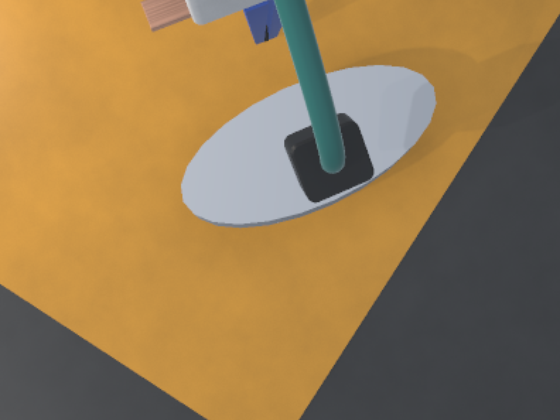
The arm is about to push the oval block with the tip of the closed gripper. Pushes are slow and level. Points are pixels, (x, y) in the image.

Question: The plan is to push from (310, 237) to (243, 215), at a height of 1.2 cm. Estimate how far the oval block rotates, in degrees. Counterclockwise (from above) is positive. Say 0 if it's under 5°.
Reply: -10
